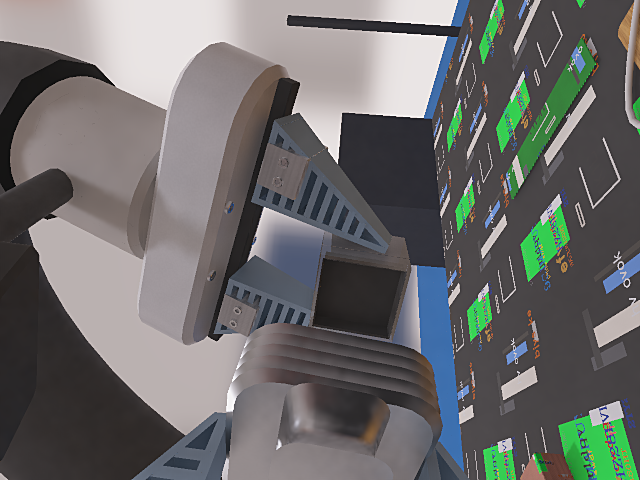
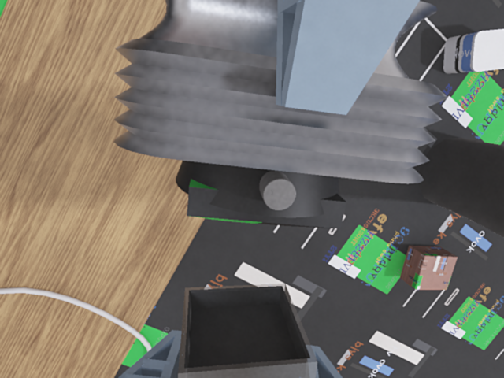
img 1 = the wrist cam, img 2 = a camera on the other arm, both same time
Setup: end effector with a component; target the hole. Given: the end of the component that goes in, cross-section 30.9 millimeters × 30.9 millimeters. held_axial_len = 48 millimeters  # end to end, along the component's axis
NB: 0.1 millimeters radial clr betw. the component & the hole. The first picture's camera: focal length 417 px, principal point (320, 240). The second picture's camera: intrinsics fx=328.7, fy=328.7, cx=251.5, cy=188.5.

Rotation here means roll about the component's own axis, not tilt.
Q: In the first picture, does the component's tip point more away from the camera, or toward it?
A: away
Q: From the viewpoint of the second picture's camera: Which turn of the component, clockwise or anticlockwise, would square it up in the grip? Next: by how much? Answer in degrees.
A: 6° anticlockwise
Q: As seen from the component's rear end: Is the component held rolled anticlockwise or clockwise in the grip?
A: clockwise
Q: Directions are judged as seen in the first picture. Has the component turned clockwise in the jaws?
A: yes
